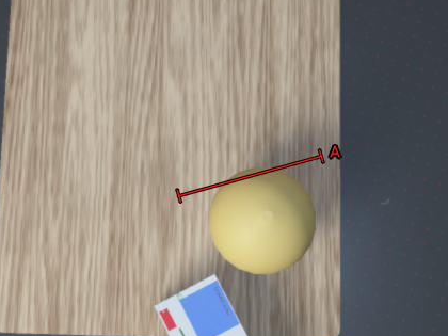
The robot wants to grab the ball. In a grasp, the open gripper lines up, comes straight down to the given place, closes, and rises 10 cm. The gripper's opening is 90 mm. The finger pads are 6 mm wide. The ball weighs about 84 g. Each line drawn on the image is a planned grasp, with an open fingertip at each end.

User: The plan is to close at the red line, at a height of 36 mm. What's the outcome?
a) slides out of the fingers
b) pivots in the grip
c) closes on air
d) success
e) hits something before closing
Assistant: a
